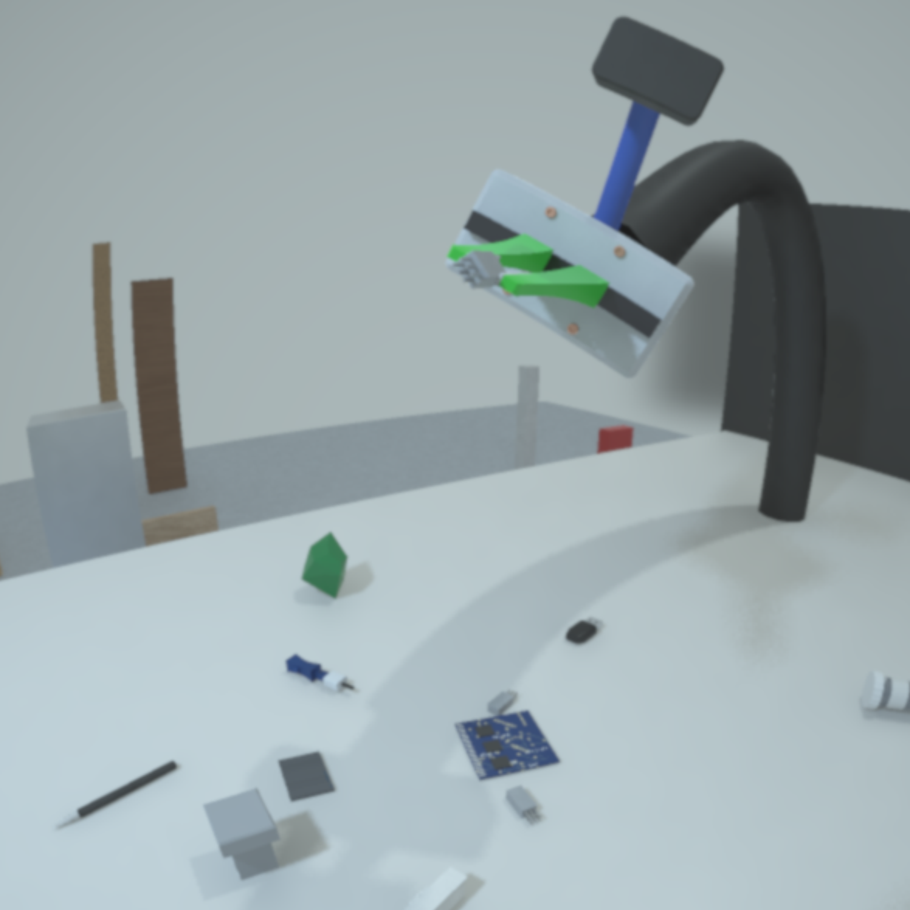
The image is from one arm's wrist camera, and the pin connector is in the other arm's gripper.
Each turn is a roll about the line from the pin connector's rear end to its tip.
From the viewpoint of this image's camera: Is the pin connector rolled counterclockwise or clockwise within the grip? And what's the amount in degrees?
Clockwise, 28°

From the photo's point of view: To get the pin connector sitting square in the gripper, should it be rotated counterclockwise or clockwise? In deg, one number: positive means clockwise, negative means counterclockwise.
-28

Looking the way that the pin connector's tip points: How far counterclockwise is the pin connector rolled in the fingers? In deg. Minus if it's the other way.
+28
